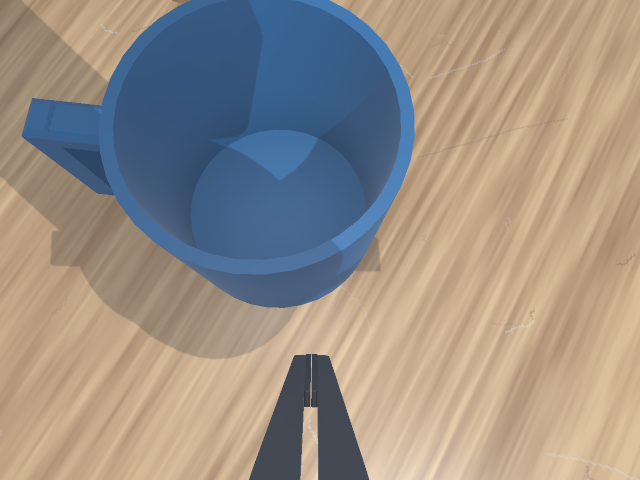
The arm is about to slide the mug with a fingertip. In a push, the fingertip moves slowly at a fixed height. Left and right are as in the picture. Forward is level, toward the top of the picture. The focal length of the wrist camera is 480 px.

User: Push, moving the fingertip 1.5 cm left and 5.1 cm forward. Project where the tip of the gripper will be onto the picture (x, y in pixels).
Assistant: (263, 190)

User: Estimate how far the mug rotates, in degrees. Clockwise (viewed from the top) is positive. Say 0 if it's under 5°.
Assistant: 0

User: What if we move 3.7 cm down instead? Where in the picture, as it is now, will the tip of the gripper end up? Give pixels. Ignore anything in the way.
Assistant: (311, 359)

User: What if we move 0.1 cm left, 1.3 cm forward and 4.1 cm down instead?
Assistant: (309, 324)

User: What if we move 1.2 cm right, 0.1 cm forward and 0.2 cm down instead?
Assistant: (353, 356)

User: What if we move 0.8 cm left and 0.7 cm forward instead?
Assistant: (282, 335)
